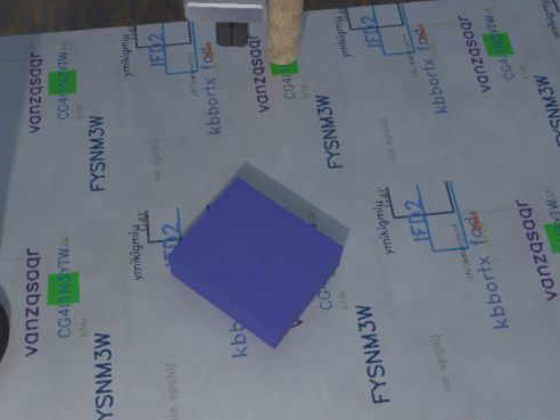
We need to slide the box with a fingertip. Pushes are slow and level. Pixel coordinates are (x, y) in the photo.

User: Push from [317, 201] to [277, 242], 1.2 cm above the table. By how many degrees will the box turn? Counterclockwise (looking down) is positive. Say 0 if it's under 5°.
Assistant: 0
